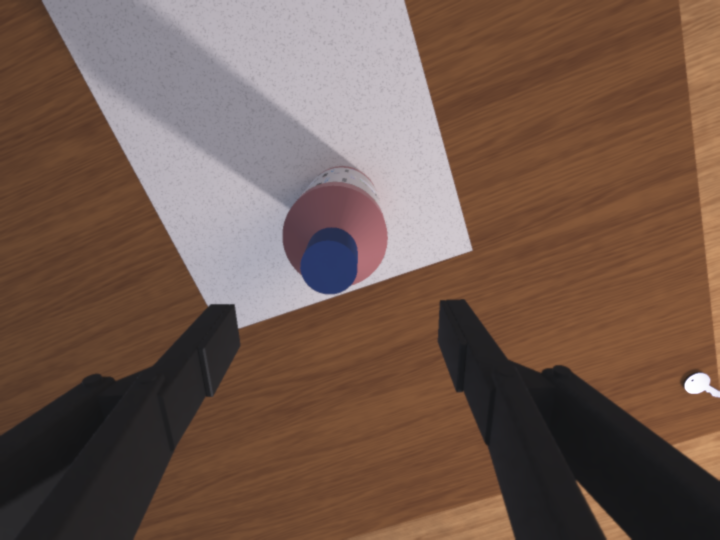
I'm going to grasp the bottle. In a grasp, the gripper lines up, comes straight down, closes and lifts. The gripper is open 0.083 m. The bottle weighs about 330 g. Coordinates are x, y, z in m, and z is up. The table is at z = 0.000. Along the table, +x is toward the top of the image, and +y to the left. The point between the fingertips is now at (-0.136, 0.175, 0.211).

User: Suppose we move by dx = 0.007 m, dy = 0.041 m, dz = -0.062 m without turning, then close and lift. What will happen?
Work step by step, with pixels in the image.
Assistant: Open fingertips: (195, 261) and (344, 258)
Their height above the table: 0.148 m
Way in: a finger hits the bottle at (344, 290).
Answer: A finger hits the bottle on the way in.
